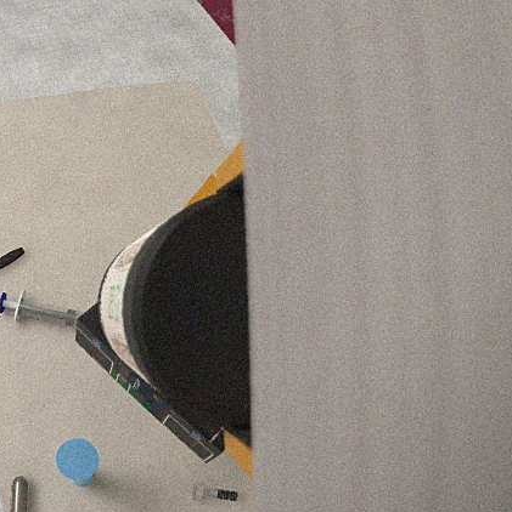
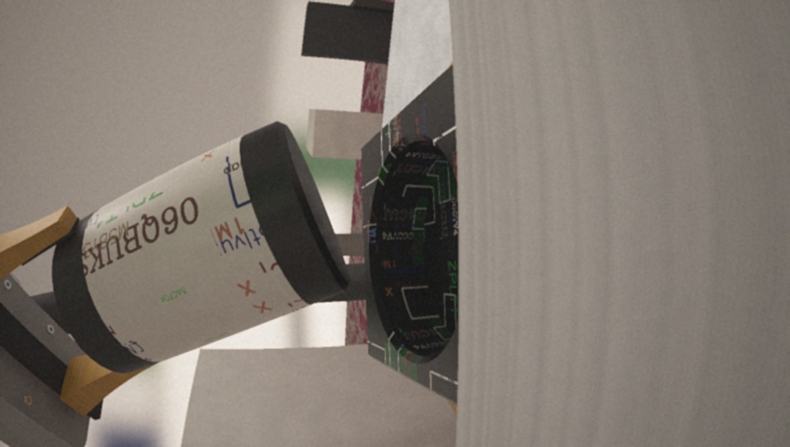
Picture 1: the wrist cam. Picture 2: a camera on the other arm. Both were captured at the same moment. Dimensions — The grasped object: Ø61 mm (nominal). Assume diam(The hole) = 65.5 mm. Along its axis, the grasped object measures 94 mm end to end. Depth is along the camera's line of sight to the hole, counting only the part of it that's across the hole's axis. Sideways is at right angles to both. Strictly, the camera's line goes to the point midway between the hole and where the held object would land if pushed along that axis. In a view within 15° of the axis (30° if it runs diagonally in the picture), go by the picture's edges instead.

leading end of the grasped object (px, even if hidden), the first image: [169, 305]
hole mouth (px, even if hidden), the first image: [212, 326]
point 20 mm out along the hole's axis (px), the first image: [224, 306]
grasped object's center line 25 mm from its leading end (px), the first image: [184, 306]
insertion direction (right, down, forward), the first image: [-0.23, 0.49, 0.84]
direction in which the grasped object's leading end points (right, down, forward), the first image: [-0.26, 0.02, 0.97]
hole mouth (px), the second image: [405, 248]
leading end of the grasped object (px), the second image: [317, 203]
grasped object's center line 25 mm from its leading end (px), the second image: [250, 231]
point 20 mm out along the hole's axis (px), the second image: [341, 249]
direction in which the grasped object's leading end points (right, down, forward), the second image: [0.92, -0.38, 0.10]
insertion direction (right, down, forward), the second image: [0.92, 0.01, 0.39]
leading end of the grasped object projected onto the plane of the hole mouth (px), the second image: [381, 205]
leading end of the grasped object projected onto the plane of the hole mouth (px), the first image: [159, 328]

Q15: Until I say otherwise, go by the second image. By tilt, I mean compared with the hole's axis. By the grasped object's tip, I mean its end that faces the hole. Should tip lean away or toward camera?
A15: away

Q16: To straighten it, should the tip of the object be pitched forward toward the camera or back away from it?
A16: The tip should be pitched back away from the camera.

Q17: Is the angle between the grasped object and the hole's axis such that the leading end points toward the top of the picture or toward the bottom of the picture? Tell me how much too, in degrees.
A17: 23 degrees up

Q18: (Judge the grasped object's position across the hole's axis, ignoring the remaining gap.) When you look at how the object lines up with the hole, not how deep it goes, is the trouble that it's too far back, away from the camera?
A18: Yes

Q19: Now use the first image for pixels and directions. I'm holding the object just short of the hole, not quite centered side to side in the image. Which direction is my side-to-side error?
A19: Leftward.

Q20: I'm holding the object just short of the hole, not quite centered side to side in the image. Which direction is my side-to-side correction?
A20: Rightward.

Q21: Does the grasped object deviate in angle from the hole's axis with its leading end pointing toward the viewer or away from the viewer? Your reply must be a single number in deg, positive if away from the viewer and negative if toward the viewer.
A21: 24

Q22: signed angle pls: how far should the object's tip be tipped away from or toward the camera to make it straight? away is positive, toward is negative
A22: -24°
